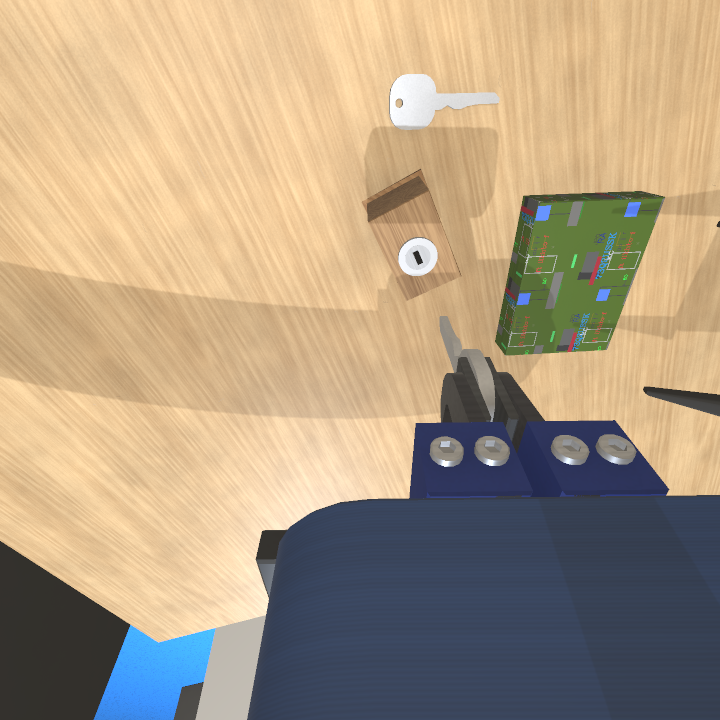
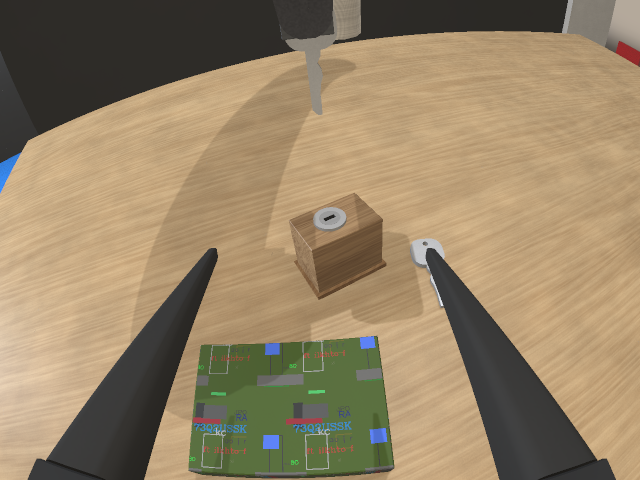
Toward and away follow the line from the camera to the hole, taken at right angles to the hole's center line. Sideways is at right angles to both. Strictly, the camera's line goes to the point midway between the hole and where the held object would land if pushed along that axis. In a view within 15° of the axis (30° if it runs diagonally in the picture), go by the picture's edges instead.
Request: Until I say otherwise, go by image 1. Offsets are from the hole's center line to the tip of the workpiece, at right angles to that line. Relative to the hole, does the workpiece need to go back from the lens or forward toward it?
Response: Back from the lens, 1.1 mm.
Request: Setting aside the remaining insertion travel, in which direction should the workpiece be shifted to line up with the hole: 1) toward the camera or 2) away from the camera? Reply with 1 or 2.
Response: 2
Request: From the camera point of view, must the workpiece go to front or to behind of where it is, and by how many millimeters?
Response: To behind, 1.1 mm
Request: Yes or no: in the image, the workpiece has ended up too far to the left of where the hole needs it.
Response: No
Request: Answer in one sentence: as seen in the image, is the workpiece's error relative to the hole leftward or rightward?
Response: Its error is rightward.
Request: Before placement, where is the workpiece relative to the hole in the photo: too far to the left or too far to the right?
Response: It's too far to the right.
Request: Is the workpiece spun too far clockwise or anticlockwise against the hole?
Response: clockwise
